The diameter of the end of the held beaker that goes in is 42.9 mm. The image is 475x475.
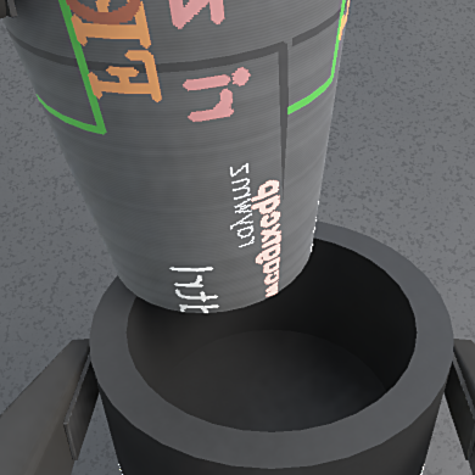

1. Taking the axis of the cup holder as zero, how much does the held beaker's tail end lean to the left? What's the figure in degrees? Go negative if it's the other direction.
2
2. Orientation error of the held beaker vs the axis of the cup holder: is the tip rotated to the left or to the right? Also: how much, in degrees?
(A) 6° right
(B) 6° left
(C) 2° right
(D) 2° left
C
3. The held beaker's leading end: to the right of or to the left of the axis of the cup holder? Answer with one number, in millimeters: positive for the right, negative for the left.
-11.3
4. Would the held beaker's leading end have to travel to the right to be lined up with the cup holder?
yes
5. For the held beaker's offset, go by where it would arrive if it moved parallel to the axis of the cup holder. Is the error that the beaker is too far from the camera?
Yes
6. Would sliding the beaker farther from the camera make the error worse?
Yes
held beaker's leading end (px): (212, 240)
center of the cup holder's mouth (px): (271, 315)
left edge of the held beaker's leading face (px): (113, 247)
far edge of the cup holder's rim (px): (263, 233)
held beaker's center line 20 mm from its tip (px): (202, 161)
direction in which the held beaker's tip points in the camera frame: [0.04, 0.70, 0.71]
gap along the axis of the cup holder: 2.2 mm
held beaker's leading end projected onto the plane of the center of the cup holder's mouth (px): (213, 248)
